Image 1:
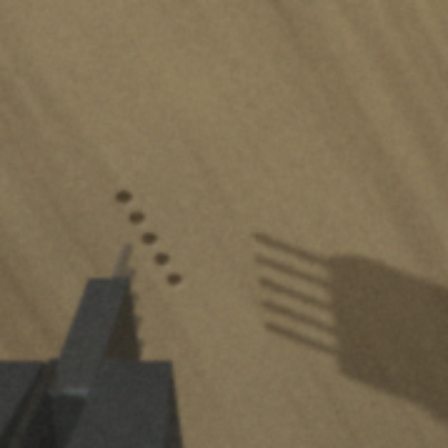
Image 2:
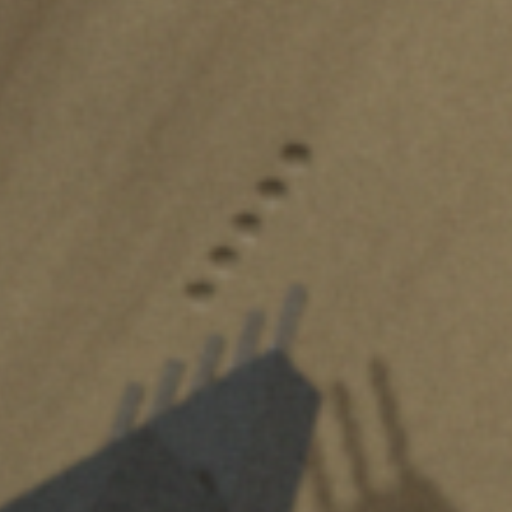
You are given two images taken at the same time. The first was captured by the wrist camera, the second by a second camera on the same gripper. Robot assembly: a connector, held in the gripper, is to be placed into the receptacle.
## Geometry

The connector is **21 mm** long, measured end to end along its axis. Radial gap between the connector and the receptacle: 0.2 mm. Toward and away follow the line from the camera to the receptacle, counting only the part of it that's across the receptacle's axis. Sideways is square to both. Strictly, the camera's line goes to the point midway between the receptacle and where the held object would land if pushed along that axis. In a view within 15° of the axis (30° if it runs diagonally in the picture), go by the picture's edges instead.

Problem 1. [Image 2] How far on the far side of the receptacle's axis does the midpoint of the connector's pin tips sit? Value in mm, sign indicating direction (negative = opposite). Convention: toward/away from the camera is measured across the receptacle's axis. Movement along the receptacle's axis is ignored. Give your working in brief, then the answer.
Image 2: tip at [215, 341], receptacle at [247, 227]
Image 1: tip at [133, 295], receptacle at [150, 240]
Let g be the gap along the axis, d the offset away from image 2's camera, and s the offset to the right in image 2
s ≈ 0.8 mm
In image 2 it looks 5.4 mm out along the axis: 0.63 g + 0.78 d = 5.4
In image 1 it looks 0.5 mm across the axis (right is positive): 0.83 d + 0.55 s = 0.5
Solving: g = 8.5 mm, d = 0.1 mm
So: 0.1
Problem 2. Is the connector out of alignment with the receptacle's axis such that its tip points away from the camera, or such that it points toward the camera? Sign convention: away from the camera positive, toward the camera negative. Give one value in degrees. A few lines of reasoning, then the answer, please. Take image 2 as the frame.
If it were straight, the connector would be seen about 41° from end-on
It's seen about 42° from end-on
Its rear end leans 42 - 41 = 1° away from the camera, so its tip points toward the camera
So: -1
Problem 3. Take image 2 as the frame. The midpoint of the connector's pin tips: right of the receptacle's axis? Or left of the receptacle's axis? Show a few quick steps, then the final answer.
Tip at [215, 341], receptacle at [247, 227]
Gap along the axis ≈ 8.4 mm
Pushed straight in, it lands at [261, 234]
Its miss has a component of 15.3 px right
Scale that way ≈ 19.68 px/mm
Offset = 15.3 / 19.68 = 0.8 mm
So: right
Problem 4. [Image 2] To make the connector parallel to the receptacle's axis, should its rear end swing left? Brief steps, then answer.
Tip at [215, 341]
10 mm back along its center line: [168, 490]
If it were straight, that would be at [155, 484]
The difference has a component of 14.0 px right
At about 22.1 px/mm, that's 14.0 / 22.1 = 0.6 mm
Its rear end leans asin(0.6 / 10) = 3° that way, so its tip points left
So: yes
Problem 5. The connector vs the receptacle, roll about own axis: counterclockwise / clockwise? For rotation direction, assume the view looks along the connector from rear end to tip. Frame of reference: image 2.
clockwise
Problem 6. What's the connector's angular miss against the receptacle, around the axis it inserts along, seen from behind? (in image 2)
22 degrees clockwise
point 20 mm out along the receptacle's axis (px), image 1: [89, 389]
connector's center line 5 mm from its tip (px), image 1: [121, 331]
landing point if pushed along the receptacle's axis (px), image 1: [157, 237]
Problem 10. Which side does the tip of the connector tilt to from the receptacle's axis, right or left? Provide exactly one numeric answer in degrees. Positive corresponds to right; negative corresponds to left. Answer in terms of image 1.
-3
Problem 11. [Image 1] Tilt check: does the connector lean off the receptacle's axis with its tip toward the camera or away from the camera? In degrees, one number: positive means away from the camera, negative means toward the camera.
3
